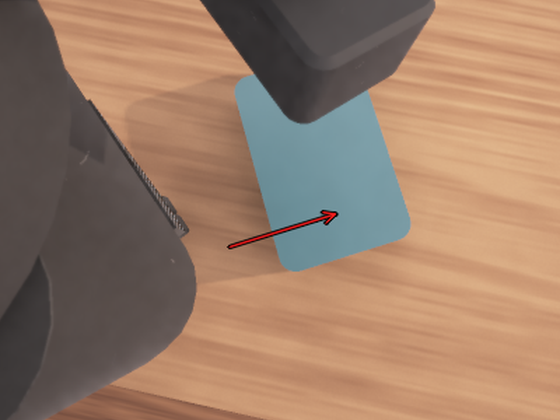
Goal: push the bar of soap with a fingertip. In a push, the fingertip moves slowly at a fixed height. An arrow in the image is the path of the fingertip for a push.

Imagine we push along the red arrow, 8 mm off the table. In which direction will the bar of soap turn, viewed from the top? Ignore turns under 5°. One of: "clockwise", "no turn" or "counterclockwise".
counterclockwise
